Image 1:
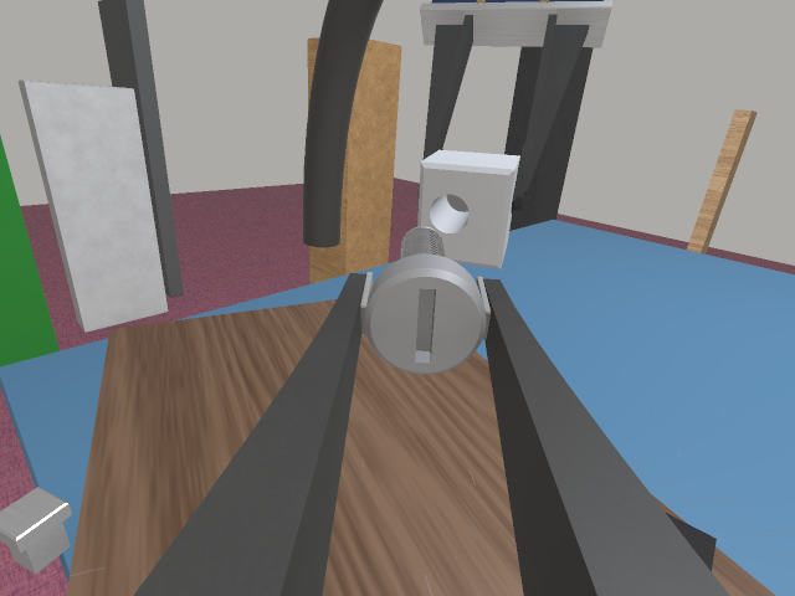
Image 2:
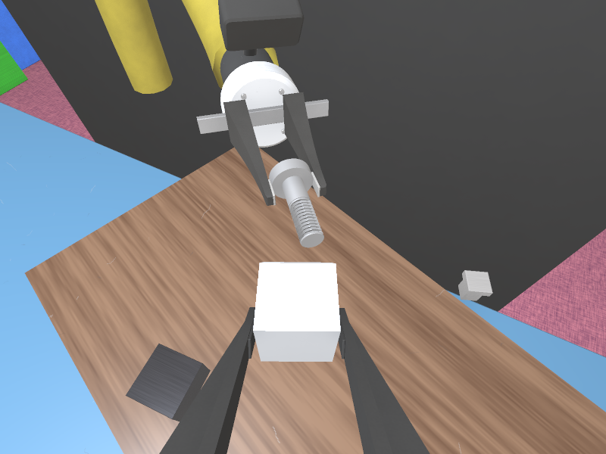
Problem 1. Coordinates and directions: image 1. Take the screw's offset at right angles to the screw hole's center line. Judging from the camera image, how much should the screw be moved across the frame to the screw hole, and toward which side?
4.0 mm toward the right

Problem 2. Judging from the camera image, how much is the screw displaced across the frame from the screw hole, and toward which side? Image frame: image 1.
4.0 mm toward the left

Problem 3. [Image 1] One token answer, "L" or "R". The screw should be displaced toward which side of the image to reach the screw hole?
R

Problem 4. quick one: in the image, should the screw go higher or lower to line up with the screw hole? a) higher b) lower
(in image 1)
a

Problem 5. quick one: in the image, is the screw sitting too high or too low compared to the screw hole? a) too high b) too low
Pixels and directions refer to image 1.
b

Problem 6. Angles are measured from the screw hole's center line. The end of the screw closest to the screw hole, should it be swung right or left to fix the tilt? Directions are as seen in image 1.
It should be swung right.
